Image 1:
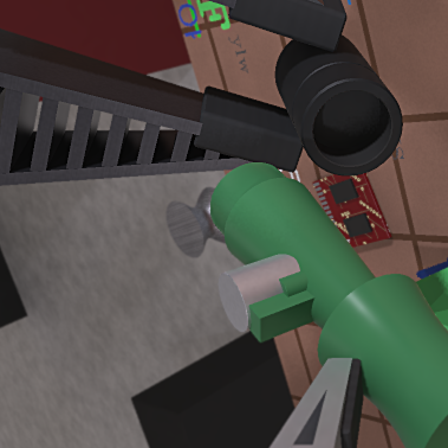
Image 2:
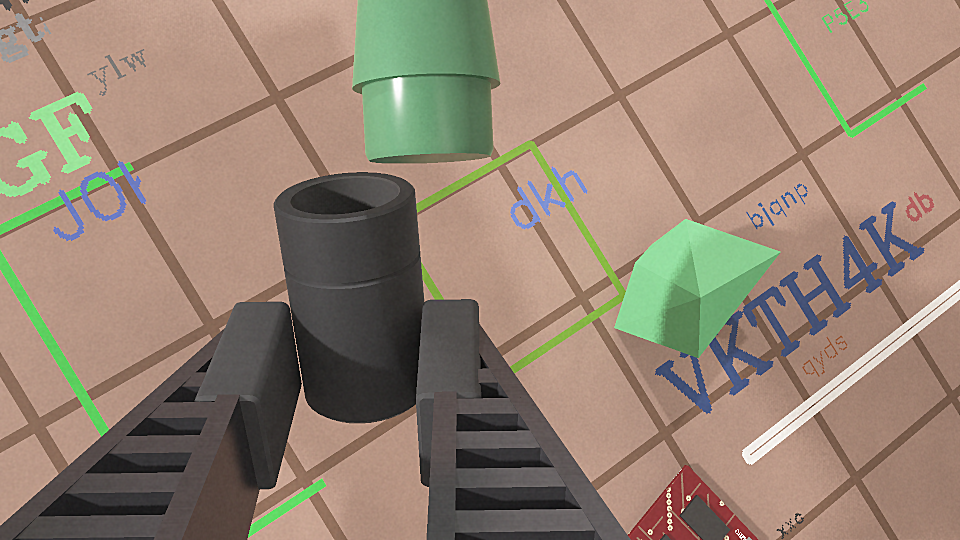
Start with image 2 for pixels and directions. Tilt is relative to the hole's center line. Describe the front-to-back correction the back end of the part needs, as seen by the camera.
Leaning toward the camera
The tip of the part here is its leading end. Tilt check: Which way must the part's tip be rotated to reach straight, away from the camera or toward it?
The tip must be rotated 22° away from the camera.
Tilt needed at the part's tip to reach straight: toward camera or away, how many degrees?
Away, 22°
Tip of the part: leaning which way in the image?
Left
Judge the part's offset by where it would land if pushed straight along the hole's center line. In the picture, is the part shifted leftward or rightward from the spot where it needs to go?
It's shifted rightward.
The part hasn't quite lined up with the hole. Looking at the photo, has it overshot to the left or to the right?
It has overshot to the right.
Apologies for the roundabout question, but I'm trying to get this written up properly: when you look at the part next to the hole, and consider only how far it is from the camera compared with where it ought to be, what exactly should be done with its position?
Move it farther from the camera
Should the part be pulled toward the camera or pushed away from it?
pushed
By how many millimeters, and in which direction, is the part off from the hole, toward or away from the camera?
20.2 mm toward the camera
